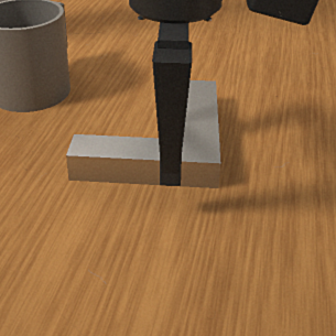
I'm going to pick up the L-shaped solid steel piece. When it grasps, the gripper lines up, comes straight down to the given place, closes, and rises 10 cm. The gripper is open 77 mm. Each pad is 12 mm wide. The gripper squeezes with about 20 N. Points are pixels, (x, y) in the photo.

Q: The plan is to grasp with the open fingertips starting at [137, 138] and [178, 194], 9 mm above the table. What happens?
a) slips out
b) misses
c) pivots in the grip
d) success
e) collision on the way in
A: c
